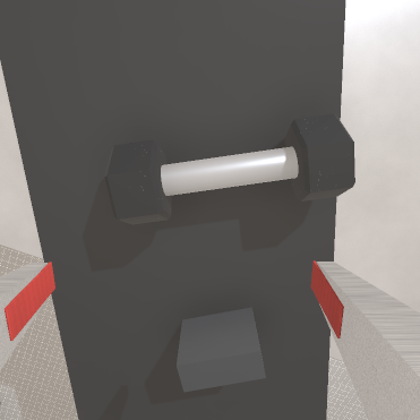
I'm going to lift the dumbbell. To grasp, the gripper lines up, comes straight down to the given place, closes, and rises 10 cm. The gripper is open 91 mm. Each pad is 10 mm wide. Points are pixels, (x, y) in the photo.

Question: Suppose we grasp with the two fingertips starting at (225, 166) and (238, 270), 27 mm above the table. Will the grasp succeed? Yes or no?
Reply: No
